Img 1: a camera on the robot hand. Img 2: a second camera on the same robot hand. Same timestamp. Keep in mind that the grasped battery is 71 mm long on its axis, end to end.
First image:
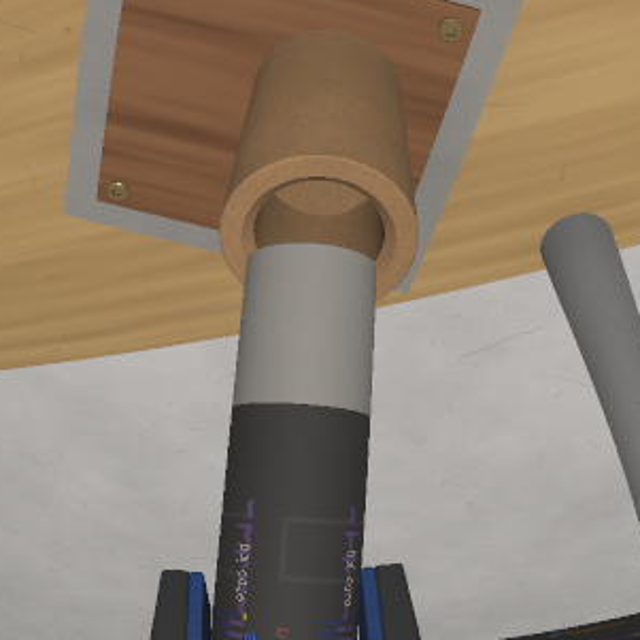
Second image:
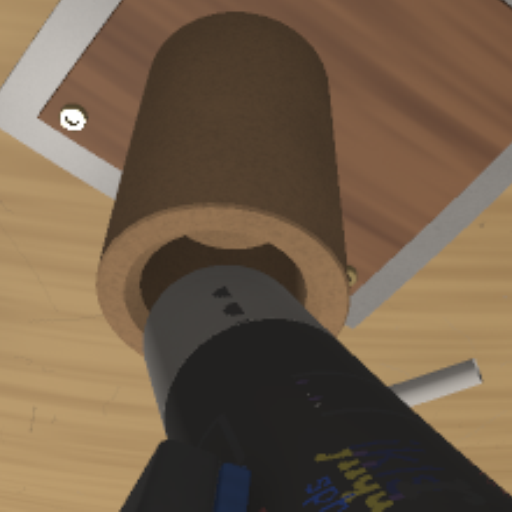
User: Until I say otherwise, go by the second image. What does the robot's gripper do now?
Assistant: Tilt the grasped battery's back end 11° left and 30° away from the camera, pivoting on its tip. Move the grasped battery 1 mm left and 1 mm toward the camera. Then push it straight in.
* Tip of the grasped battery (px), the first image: [311, 264]
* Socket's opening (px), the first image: [318, 242]
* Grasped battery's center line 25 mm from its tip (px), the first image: [300, 417]
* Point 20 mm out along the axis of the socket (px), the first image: [313, 322]
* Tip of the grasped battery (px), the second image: [225, 342]
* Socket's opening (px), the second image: [222, 303]
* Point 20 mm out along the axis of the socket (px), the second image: [215, 421]
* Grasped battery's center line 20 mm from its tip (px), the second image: [259, 398]
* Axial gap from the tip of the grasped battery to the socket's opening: 7 mm
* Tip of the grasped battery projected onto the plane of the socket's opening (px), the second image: [227, 307]
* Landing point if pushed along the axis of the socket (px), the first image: [313, 240]

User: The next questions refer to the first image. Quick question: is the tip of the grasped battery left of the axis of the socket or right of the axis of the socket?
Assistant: Left
